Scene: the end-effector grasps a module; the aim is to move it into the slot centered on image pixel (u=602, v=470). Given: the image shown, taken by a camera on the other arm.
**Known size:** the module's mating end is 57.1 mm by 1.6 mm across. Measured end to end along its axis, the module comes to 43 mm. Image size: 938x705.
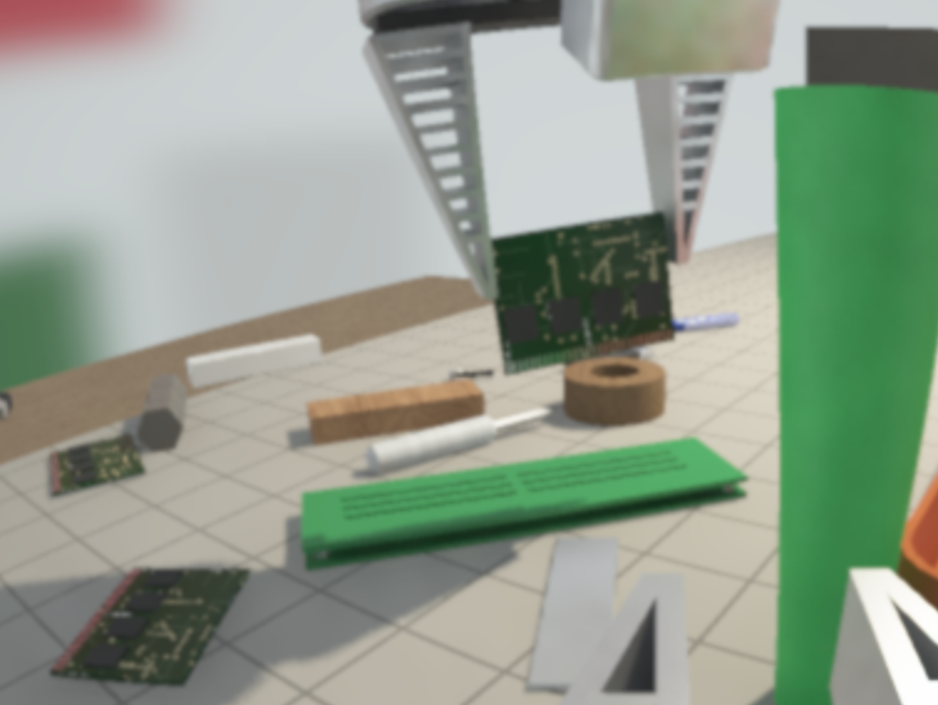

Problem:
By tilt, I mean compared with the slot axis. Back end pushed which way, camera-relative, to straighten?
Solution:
Away from the camera.

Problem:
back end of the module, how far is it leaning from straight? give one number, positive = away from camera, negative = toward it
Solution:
-2°

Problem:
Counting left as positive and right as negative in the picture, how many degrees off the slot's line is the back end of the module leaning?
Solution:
6°

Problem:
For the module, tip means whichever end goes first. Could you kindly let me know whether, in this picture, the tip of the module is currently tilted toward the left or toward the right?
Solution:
The tip is tilted toward the right.

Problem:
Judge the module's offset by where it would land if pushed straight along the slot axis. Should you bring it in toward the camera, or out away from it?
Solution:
Out away from it

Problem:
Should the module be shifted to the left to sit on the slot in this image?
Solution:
No

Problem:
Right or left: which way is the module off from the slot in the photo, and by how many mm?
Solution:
Left, 2.5 mm
